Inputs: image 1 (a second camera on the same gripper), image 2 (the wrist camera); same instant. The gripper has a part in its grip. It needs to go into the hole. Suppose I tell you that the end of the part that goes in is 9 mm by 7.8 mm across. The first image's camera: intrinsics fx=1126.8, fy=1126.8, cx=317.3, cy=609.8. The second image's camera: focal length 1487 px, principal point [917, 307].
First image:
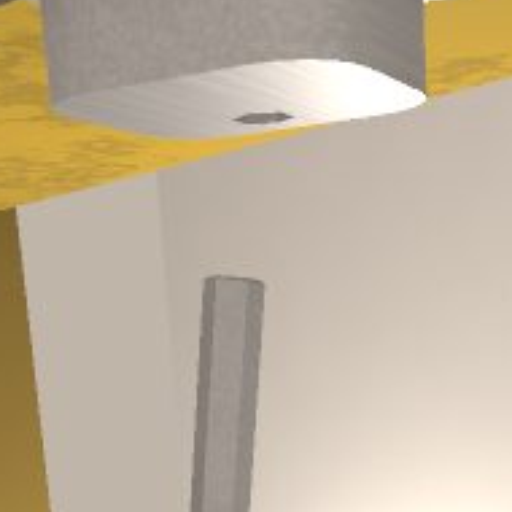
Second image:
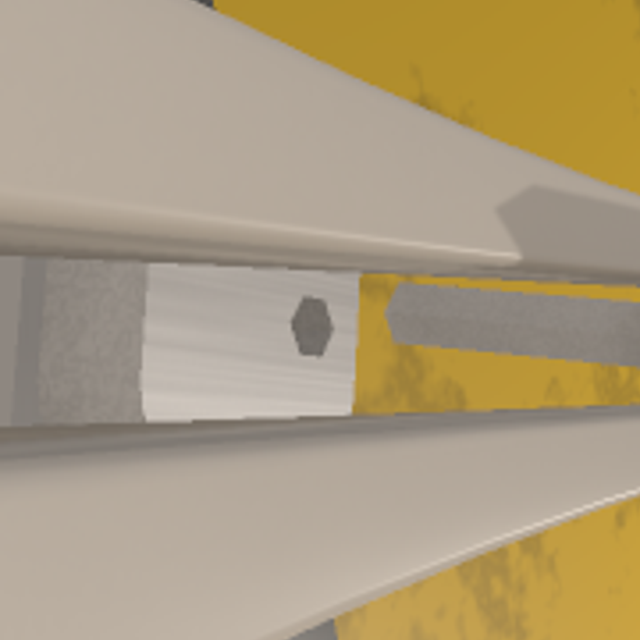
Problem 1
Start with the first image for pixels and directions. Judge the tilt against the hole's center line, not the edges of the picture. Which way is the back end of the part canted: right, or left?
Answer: It's canted left.
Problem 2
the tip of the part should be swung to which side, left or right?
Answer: left
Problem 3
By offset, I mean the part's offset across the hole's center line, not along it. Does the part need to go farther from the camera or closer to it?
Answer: Farther from the camera, by 10.8 mm.
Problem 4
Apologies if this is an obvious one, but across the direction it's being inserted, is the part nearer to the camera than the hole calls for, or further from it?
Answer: nearer
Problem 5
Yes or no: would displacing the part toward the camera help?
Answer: No
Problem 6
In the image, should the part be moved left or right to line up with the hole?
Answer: Right
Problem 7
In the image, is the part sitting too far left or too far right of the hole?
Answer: Left
